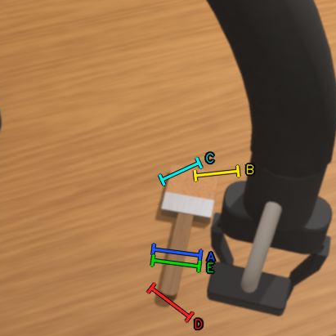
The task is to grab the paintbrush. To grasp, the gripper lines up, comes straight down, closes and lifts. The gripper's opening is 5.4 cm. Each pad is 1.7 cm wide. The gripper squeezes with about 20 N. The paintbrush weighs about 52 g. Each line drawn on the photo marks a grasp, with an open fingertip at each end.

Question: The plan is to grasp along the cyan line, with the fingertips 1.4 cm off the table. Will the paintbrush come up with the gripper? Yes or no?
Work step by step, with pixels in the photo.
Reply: Open fingertips: (161, 179) and (198, 162)
Way in: clear.
Between the pads: nothing. They close 0.2 cm short of it.
Answer: No
